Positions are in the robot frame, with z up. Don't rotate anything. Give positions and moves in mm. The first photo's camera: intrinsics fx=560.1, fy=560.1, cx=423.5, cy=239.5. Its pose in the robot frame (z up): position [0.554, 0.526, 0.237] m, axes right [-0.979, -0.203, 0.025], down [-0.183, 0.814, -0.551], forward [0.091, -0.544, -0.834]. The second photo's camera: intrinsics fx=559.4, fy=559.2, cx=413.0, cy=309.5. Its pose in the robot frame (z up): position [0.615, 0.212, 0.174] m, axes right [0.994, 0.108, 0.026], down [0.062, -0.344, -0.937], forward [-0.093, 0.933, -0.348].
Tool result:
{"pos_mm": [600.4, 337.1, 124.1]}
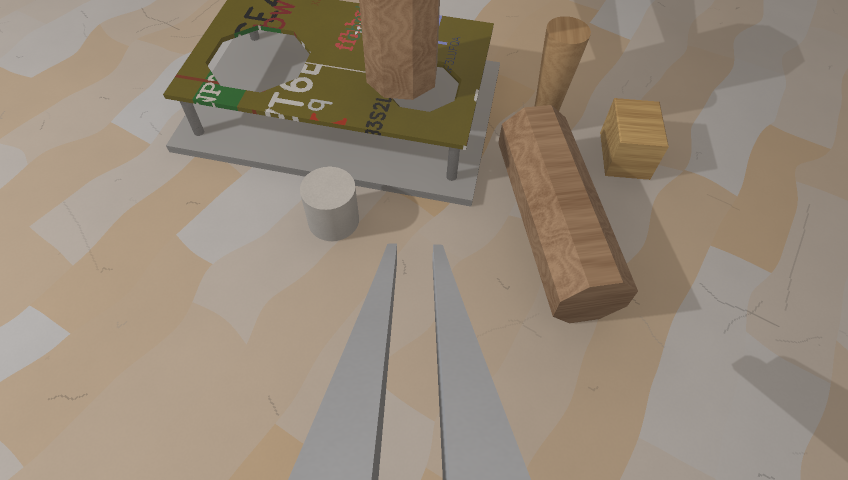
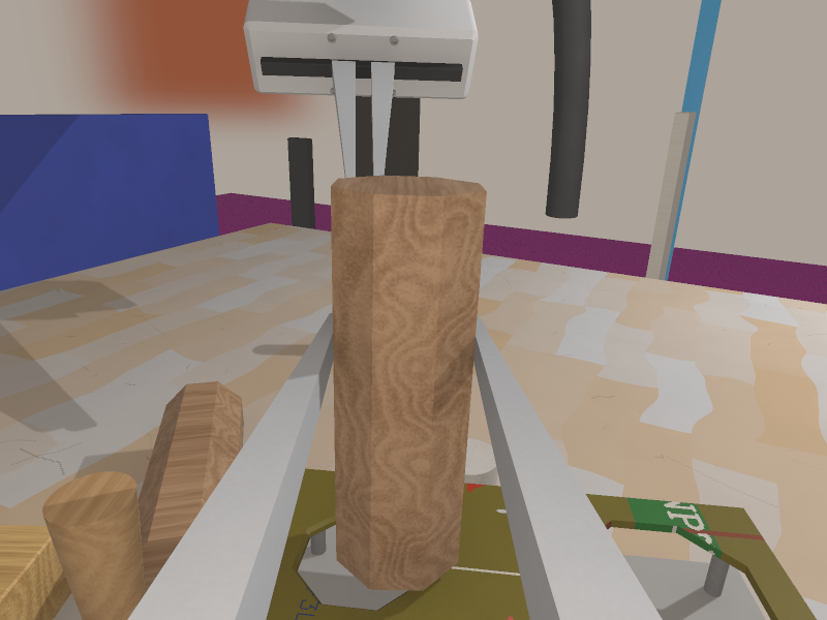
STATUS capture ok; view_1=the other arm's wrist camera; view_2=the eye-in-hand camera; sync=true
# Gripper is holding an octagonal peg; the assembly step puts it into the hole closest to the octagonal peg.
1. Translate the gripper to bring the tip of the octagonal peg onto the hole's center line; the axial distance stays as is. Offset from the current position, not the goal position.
[-9.3, -0.9, 0.0]

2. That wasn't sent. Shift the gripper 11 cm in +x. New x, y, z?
[710.4, 337.1, 124.1]
